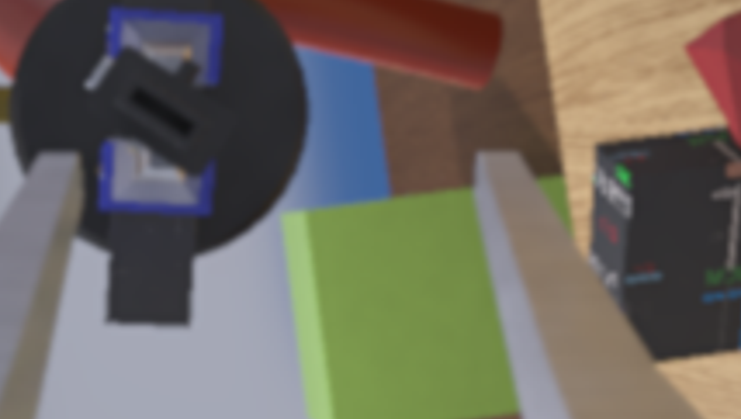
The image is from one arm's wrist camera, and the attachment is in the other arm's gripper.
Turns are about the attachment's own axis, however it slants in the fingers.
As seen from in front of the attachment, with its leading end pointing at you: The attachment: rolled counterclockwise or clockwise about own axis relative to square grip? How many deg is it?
clockwise, 30.2°
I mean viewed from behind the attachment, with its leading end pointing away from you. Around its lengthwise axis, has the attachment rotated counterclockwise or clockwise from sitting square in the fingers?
counterclockwise
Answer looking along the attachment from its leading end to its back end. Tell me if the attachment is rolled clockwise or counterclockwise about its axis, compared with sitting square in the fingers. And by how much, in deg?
clockwise, 30.2°
